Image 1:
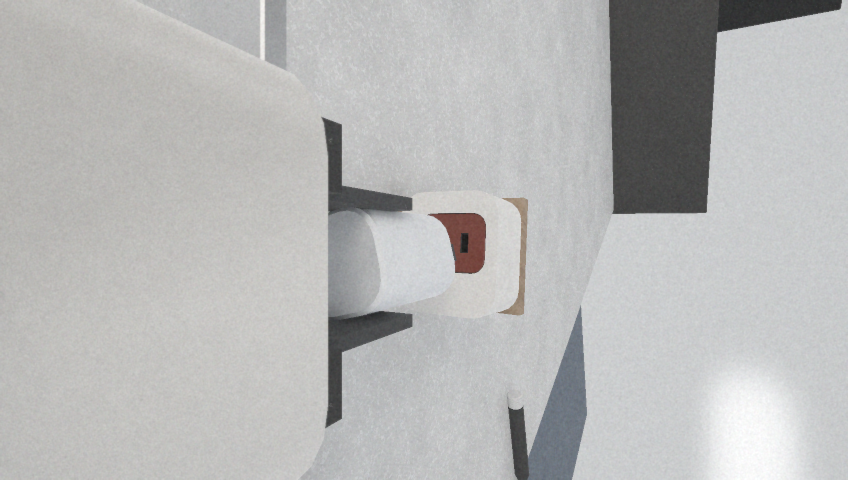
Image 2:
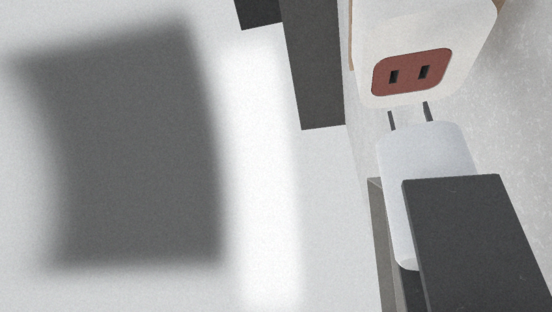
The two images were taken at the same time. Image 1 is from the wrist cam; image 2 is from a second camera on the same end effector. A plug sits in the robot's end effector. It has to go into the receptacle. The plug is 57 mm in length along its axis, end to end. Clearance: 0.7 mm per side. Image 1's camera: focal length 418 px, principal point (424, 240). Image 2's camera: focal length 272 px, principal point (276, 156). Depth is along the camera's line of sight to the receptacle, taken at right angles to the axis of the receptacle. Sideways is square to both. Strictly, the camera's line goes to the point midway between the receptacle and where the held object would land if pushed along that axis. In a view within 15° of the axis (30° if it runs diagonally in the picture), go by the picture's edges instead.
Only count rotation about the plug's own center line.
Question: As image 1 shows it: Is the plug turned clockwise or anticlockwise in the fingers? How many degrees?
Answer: anticlockwise, 14°
